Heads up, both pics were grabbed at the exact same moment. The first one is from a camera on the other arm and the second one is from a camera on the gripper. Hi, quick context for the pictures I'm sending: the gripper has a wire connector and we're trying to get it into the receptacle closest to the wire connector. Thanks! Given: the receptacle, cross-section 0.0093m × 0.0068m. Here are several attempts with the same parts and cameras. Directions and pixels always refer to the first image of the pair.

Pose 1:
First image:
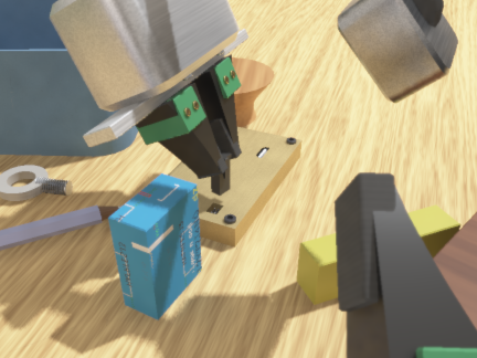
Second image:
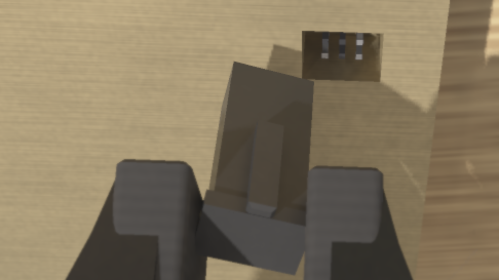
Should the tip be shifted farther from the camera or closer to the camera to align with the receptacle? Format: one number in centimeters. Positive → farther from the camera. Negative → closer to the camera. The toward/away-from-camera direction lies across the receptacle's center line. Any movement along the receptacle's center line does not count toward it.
-0.7

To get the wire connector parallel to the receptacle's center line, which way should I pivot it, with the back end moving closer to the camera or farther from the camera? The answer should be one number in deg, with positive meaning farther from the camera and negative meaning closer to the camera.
0

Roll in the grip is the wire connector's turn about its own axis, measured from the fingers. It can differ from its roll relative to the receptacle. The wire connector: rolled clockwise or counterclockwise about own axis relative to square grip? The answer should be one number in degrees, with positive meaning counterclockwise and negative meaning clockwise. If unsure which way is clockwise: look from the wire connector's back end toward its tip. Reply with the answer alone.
-15

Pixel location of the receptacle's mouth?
(214, 208)

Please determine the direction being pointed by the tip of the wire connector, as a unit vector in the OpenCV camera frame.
[0.04, 0.79, 0.62]

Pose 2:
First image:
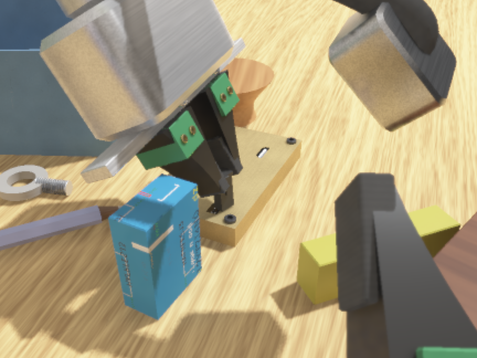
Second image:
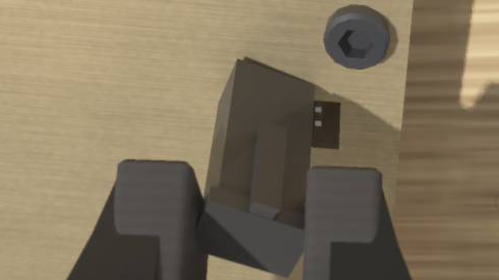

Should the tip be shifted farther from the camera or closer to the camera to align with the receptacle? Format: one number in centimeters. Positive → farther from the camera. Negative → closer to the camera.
-0.1

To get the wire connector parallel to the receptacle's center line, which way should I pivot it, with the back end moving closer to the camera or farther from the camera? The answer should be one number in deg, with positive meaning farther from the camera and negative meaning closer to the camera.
+3

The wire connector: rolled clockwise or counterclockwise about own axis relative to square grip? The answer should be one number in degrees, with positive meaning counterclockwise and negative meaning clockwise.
-22

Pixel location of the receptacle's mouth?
(214, 208)

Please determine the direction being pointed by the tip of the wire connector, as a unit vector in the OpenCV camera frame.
[0.10, 0.75, 0.66]
